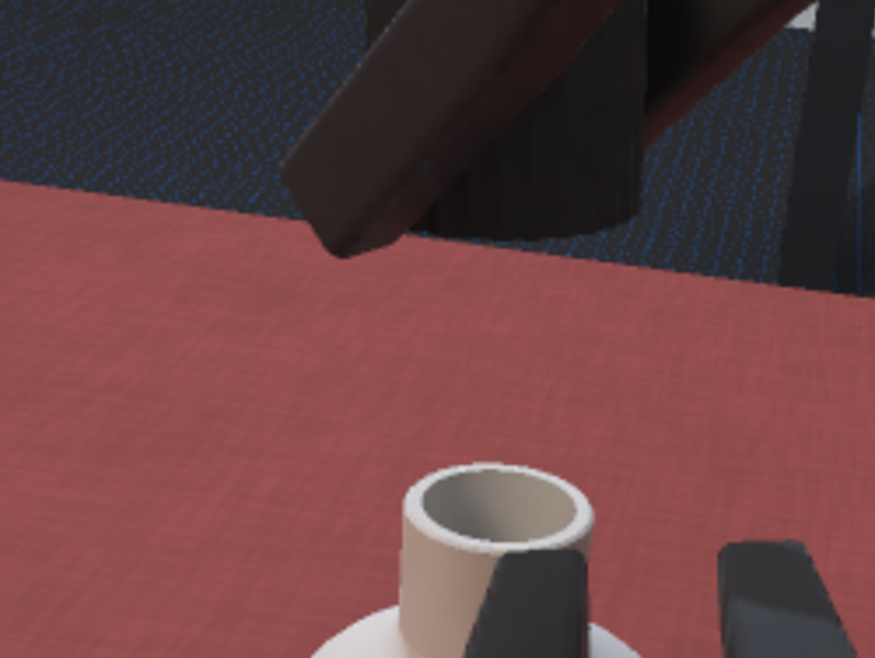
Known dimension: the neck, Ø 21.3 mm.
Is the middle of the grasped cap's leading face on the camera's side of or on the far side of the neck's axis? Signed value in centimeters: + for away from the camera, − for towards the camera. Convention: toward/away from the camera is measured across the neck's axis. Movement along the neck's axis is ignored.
-0.4
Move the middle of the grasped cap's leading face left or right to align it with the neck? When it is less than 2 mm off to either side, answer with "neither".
neither
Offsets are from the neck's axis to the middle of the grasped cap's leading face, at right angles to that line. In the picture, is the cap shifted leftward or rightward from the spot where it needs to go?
It's shifted leftward.
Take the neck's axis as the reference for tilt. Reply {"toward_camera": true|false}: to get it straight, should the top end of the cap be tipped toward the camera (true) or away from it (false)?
{"toward_camera": true}
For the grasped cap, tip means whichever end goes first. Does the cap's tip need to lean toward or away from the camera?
It needs to lean away from the camera.
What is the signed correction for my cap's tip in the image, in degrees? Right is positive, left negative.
-5°
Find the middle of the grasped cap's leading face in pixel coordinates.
(507, 204)
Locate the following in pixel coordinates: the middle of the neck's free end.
(499, 504)
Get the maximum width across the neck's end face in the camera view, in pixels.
182
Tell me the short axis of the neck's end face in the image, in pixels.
84
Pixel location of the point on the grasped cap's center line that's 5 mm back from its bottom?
(507, 155)
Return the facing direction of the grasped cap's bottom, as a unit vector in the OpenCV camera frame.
[-0.01, 0.91, 0.42]
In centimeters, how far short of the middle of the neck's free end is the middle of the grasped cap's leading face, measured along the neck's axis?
3.6 cm
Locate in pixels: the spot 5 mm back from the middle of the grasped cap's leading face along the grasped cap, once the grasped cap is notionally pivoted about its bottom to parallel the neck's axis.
(511, 155)
